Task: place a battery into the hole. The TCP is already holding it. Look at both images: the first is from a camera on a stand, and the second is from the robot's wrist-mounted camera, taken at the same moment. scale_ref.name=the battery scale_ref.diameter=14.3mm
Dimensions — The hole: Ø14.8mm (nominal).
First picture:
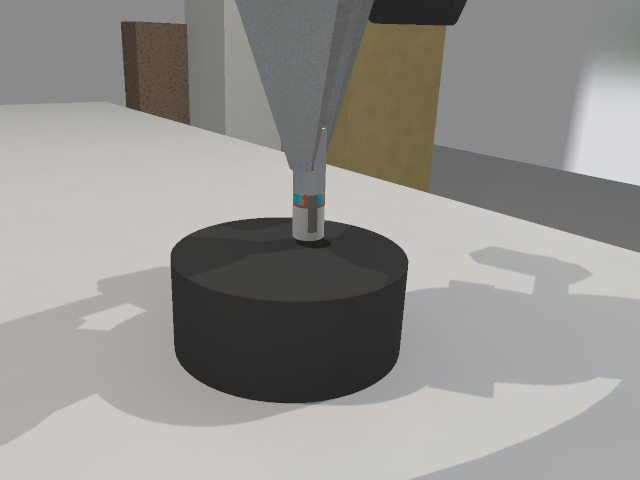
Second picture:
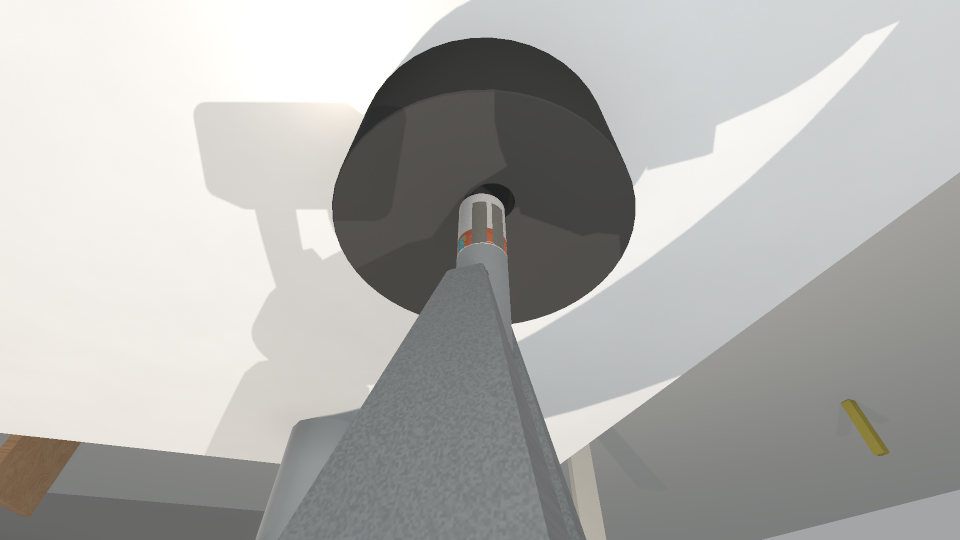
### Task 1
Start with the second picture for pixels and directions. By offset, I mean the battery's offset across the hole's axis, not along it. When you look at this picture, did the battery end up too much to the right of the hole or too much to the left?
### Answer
left
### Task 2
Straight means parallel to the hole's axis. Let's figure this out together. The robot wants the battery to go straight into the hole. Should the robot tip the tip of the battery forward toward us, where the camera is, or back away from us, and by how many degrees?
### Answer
Back away from us, 2.6 degrees.
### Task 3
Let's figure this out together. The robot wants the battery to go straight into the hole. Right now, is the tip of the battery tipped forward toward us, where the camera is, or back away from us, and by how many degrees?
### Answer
Forward toward us, 2.6 degrees.
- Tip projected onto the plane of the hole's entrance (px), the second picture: (481, 205)
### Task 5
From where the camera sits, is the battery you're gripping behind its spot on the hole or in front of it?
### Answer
Behind
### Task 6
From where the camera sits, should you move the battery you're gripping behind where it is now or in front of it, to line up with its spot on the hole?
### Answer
In front
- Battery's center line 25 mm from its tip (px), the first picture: (309, 182)
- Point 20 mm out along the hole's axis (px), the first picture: (316, 200)
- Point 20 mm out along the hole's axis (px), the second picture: (492, 245)
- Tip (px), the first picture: (308, 236)
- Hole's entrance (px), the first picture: (314, 243)
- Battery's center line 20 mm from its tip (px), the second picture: (482, 256)
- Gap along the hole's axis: 2.9 mm
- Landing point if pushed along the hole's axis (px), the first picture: (307, 242)
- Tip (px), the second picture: (481, 210)
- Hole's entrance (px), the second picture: (491, 202)
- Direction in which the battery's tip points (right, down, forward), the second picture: [0.00, -0.75, 0.66]
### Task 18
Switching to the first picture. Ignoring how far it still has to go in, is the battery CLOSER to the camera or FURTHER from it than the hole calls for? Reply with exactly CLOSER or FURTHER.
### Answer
FURTHER
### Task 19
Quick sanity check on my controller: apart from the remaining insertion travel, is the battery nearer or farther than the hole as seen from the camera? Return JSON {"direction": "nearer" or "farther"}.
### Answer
{"direction": "farther"}
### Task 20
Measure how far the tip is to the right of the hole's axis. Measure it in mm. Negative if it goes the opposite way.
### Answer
-3.2
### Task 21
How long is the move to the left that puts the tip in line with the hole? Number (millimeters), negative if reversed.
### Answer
-3.2
